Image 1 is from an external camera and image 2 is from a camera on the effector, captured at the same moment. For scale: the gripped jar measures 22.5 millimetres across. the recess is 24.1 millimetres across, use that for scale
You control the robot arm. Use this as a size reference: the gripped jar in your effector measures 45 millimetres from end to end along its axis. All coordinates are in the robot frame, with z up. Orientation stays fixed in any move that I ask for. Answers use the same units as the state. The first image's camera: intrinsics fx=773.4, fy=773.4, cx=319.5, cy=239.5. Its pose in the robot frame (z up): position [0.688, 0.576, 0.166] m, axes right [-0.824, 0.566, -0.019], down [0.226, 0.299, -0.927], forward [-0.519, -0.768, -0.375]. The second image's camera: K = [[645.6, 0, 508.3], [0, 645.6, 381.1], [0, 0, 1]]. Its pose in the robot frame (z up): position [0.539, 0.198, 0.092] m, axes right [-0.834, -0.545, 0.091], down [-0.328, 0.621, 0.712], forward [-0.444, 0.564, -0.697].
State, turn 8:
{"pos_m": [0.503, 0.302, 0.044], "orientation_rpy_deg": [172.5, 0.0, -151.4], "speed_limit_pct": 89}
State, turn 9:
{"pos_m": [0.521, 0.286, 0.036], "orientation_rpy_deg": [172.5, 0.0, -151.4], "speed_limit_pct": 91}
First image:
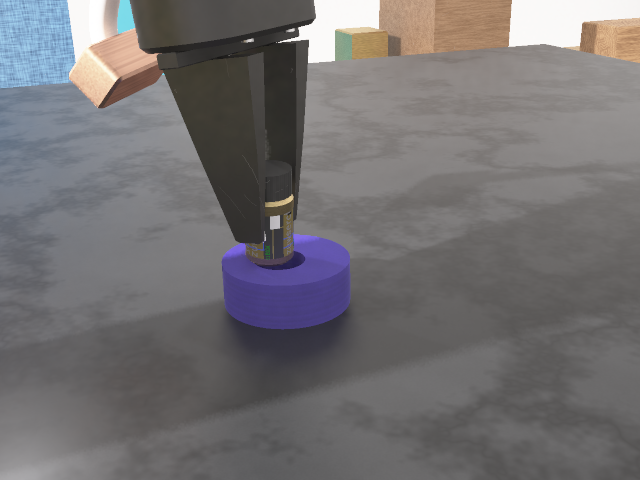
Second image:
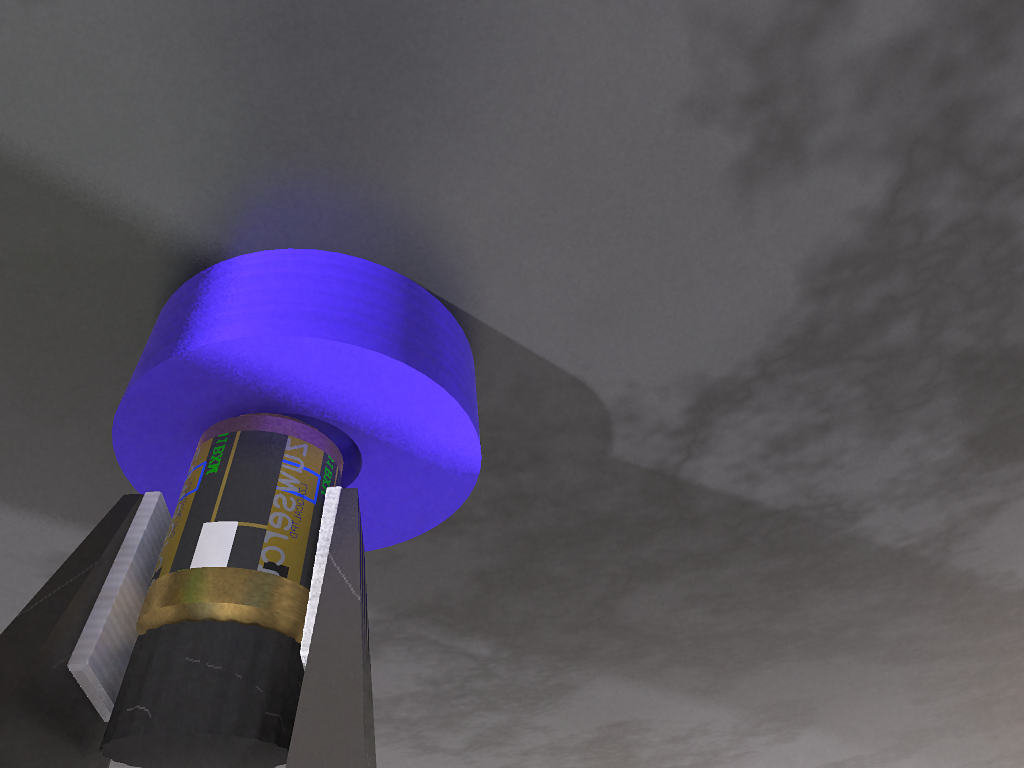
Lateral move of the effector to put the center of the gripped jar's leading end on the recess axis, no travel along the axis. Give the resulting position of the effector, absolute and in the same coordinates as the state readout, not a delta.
[0.518, 0.289, 0.036]

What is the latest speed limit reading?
91%

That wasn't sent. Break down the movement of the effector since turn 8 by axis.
[0.018, -0.016, -0.008]

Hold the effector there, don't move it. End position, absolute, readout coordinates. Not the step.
[0.521, 0.286, 0.036]
